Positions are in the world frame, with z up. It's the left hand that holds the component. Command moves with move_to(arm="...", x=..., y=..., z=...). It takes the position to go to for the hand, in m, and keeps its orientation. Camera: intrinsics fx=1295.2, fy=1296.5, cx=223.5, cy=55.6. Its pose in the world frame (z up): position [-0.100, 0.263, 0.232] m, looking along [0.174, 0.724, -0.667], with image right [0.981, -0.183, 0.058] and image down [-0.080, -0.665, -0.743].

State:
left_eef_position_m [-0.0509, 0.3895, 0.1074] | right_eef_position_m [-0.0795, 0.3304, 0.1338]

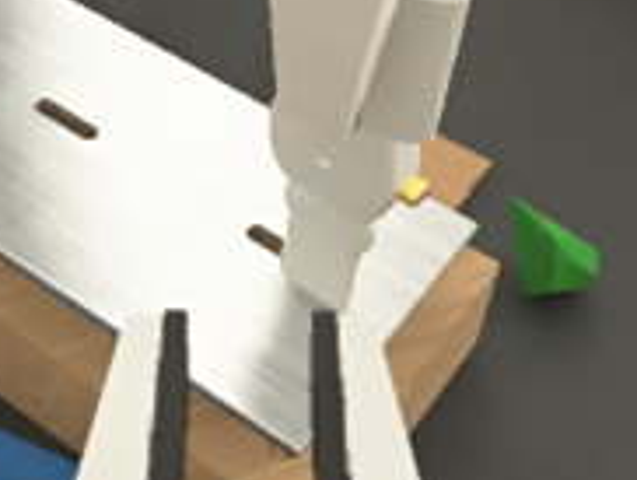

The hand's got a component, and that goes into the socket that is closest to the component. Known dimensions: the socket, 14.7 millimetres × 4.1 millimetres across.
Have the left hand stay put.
move_to(arm="left", x=-0.0509, y=0.3895, z=0.1074)

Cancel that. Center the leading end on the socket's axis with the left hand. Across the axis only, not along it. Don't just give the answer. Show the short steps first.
Now at [-0.0509, 0.3895, 0.1074]
Move by [-0.0032, 0.0086, 0.0000]
x: -0.0509 - 0.0032 = -0.0541
y: 0.3895 + 0.0086 = 0.3981
z: 0.1074 + 0.0000 = 0.1074
So: move_to(arm="left", x=-0.0541, y=0.3981, z=0.1074)
